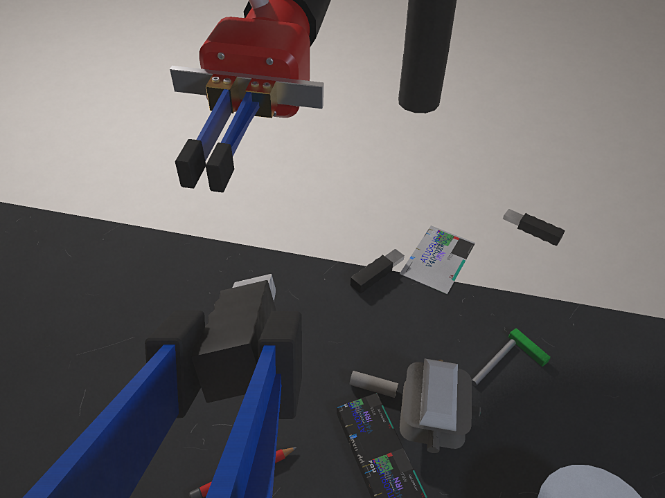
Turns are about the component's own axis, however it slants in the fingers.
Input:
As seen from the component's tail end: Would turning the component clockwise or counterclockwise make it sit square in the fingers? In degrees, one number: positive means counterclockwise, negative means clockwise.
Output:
-13
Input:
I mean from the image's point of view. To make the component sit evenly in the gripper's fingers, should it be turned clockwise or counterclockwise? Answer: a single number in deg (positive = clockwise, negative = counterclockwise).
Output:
13
